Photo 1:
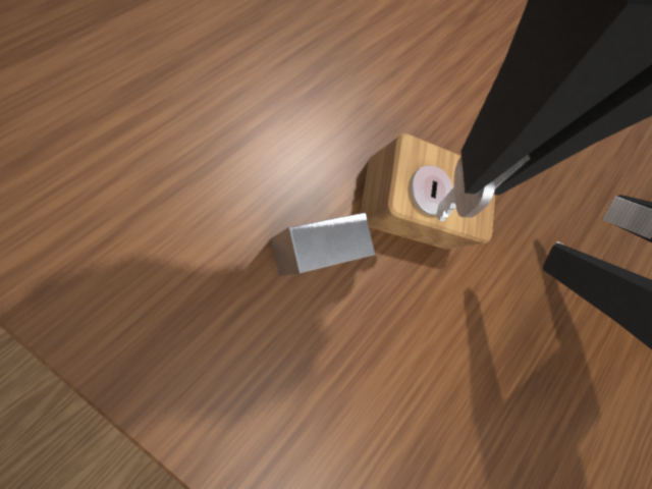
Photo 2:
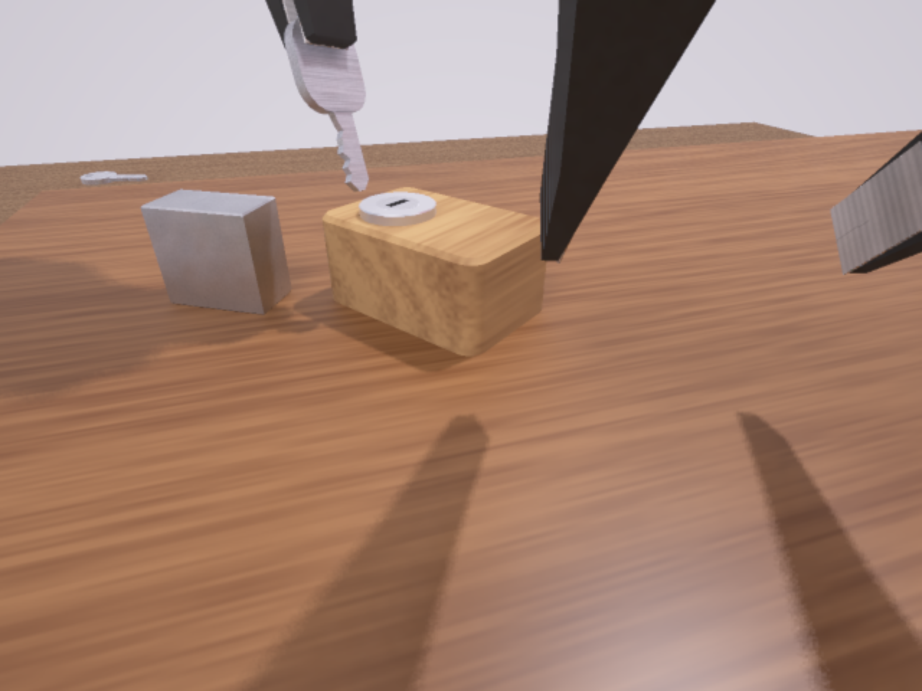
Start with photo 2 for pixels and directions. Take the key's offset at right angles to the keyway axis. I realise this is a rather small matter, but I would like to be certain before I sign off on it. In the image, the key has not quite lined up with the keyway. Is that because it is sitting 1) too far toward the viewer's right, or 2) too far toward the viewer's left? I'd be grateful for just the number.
2
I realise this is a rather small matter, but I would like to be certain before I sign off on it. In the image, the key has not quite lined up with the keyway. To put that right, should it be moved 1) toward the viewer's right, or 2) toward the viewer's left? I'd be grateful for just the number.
1
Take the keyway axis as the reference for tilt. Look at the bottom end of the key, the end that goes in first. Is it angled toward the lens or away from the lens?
toward
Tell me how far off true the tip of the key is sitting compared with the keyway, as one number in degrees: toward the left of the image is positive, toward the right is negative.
-10°
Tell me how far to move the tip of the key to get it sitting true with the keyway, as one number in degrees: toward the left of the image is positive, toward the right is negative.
10°
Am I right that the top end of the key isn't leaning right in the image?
Yes
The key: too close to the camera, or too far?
Too close
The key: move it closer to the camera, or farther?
Farther
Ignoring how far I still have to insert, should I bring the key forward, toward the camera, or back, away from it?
I should bring it back.
